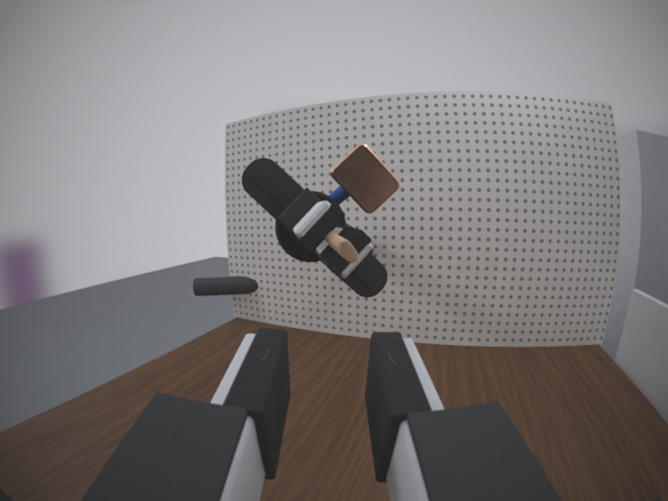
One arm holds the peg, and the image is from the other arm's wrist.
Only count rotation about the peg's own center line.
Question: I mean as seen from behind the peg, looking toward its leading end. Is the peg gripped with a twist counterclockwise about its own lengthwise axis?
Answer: yes
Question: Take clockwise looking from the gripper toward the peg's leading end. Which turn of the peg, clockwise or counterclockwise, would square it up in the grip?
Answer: clockwise
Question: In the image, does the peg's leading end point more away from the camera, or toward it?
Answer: toward
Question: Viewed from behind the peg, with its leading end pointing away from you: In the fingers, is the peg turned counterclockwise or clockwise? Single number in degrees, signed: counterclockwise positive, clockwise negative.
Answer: 11
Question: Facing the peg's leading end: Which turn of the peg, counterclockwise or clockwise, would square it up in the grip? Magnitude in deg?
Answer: 11° counterclockwise
